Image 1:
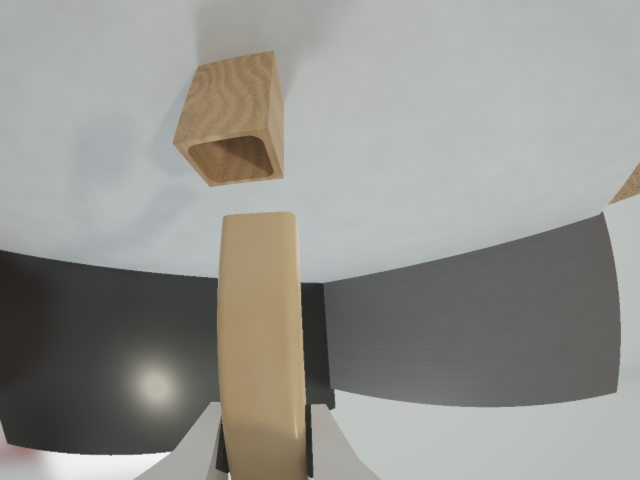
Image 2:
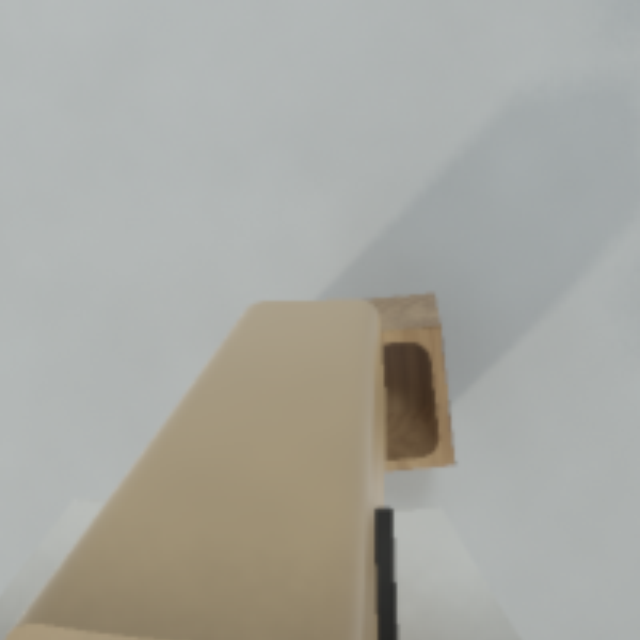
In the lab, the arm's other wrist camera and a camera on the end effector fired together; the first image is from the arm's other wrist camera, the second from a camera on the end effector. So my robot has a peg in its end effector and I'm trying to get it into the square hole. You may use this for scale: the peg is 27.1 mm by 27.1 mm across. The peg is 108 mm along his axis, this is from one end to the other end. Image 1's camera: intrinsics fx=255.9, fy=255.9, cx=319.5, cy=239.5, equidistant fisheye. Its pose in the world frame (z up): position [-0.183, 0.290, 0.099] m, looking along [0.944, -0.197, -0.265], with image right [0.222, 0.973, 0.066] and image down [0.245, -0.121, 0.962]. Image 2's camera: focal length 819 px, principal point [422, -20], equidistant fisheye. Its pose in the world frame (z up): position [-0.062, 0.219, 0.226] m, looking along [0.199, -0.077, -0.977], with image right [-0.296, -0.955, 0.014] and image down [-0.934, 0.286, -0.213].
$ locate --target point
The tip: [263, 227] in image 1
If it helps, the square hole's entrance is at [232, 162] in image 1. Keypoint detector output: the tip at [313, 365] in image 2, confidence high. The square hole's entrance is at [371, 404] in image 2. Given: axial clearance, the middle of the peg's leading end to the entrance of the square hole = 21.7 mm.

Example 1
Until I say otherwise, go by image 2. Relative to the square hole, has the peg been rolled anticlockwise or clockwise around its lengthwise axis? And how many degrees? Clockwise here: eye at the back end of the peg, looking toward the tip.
2° clockwise

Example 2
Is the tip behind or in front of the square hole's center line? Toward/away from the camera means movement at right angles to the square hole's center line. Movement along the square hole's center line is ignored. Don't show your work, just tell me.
In front

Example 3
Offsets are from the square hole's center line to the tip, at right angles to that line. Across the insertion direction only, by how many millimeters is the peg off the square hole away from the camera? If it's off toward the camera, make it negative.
-11.4 mm

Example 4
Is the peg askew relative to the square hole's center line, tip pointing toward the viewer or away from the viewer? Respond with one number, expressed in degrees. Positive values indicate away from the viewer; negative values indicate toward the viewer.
-3

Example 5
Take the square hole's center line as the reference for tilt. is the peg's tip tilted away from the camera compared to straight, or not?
no

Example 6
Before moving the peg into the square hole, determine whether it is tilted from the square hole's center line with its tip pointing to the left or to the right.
Left
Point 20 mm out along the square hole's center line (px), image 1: [228, 211]
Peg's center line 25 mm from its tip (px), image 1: [262, 291]
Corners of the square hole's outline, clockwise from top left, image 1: [182, 147], [260, 133], [275, 176], [212, 183]
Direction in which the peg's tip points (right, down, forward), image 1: [-0.05, -0.94, 0.33]
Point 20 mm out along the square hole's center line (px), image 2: [367, 433]
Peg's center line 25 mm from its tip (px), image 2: [300, 411]
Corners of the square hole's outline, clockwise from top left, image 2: [301, 349], [429, 339], [441, 456], [316, 465]
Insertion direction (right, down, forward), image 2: [-0.01, 0.21, 0.98]
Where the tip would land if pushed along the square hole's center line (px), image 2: [324, 341]
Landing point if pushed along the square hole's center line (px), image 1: [263, 179]

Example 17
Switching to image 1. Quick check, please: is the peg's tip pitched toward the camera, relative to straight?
No

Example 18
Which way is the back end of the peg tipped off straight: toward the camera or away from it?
The back end is tipped toward the camera.

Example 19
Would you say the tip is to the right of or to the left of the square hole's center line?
Right

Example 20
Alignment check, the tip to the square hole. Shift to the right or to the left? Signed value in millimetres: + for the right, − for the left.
-13.0
